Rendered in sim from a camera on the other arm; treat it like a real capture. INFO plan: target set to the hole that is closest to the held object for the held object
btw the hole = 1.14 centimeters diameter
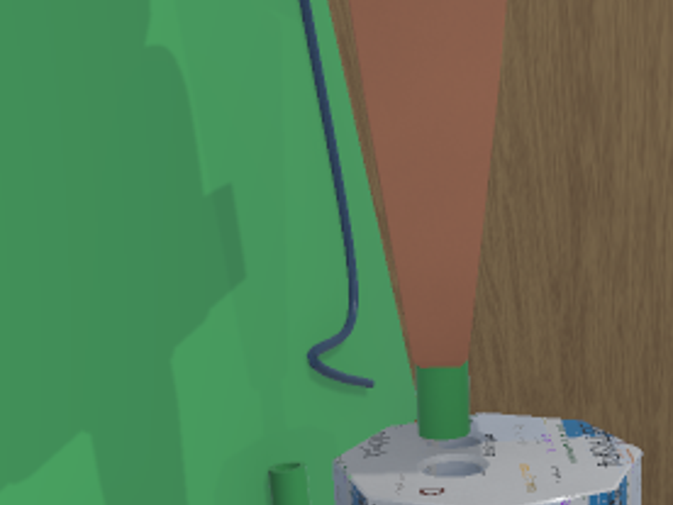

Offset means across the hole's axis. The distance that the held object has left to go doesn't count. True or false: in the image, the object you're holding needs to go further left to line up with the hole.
False
